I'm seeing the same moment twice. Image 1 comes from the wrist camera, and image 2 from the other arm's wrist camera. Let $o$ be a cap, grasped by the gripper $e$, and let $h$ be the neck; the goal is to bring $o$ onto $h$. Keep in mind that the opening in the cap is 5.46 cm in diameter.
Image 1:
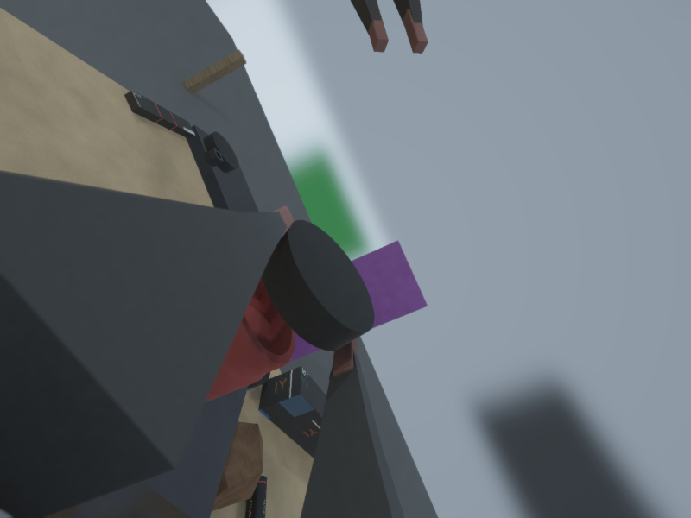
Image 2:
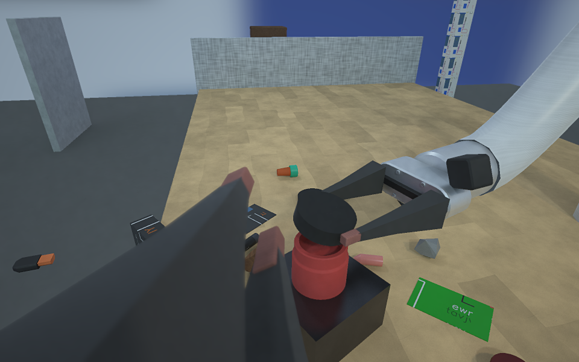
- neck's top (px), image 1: (268, 309)
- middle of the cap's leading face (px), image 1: (308, 291)
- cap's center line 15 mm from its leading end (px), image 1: (333, 274)
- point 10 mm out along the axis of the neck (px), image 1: (287, 301)
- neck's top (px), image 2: (321, 240)
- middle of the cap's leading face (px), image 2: (322, 223)
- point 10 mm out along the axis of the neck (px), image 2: (321, 232)
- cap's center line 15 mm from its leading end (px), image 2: (326, 211)
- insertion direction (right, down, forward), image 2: [-0.01, 0.88, 0.47]
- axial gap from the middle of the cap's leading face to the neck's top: 2.10 cm
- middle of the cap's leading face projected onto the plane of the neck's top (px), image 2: (321, 240)
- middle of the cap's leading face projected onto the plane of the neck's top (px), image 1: (268, 309)
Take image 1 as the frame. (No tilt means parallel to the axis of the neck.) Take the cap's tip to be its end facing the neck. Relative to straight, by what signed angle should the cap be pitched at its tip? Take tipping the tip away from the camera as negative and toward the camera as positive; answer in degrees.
+11°
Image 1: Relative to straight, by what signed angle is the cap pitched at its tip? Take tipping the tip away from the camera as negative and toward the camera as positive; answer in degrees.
-11°
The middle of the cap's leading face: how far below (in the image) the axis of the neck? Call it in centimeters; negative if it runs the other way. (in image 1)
0.00
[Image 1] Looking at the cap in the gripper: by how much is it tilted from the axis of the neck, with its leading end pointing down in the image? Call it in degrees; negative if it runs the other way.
10
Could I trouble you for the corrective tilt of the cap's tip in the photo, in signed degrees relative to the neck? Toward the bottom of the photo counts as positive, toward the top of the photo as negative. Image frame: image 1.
-10°
